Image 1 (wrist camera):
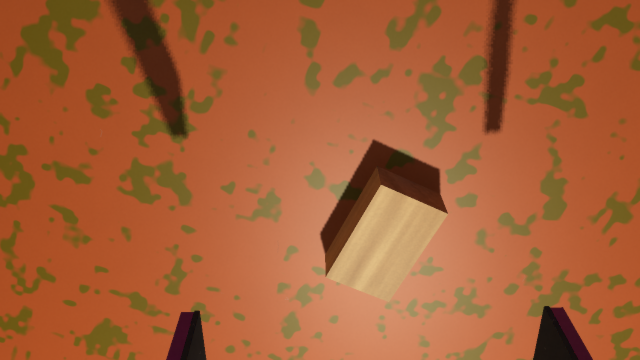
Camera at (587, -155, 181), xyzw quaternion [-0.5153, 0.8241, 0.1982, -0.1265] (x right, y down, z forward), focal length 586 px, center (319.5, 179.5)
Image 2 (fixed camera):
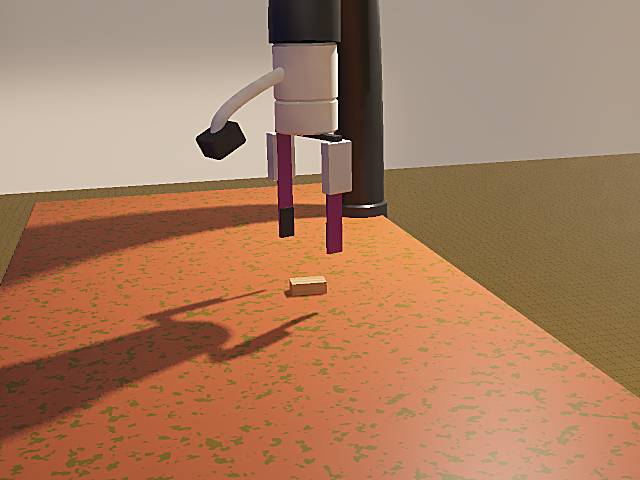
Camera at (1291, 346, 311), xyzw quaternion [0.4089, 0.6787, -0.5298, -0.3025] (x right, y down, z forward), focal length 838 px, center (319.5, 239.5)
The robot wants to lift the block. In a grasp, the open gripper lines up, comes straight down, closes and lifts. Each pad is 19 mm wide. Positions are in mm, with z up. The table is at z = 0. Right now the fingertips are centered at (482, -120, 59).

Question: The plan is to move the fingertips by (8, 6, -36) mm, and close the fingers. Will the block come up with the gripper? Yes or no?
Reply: No

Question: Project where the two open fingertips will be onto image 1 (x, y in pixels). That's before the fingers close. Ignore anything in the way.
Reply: (193, 248) and (474, 244)

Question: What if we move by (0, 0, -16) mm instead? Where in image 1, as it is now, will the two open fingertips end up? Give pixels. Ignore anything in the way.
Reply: (213, 299) and (519, 295)
